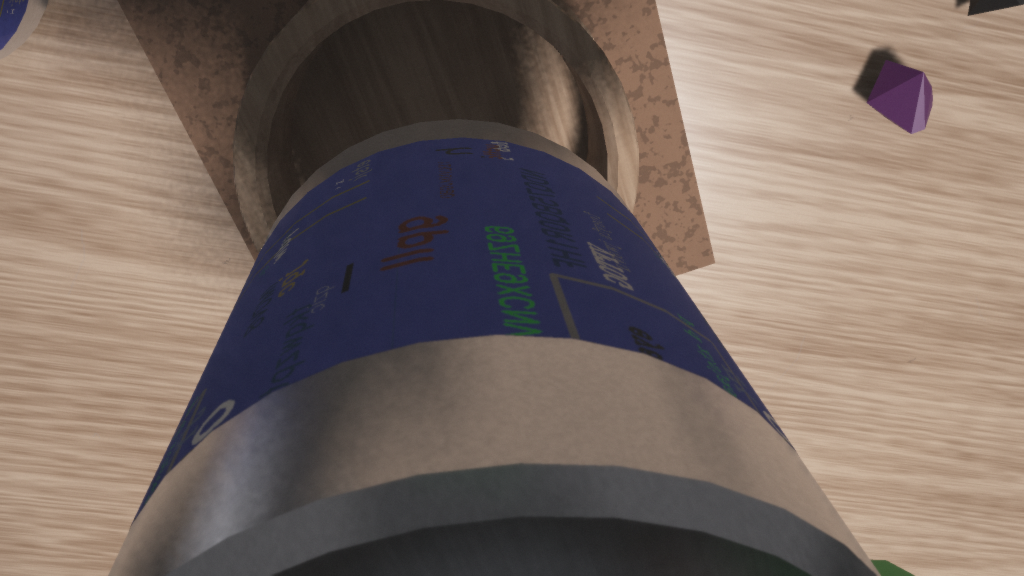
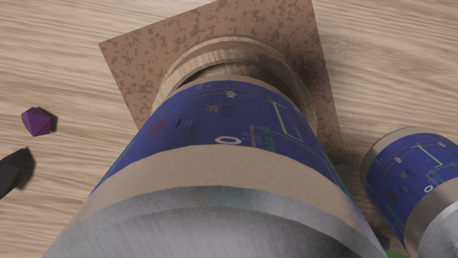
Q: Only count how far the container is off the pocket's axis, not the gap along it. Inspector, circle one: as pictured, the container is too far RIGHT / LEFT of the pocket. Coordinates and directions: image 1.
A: Right

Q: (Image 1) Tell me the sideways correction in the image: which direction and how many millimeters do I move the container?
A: Left, 3.7 mm

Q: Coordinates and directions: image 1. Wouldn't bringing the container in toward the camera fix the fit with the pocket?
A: Yes

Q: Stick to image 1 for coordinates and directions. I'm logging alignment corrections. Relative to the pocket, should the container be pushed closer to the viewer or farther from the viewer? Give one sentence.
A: It should be pushed closer to the viewer.

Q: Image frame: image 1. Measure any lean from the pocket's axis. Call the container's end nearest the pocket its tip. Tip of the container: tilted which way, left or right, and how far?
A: 2° to the left

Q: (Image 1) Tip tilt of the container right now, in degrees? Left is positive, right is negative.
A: +2°

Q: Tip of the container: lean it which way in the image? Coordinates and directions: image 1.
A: Right

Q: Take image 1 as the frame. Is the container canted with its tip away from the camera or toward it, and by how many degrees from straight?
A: Tip toward the camera, 2°

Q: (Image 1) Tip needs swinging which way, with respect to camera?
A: Away from the camera.
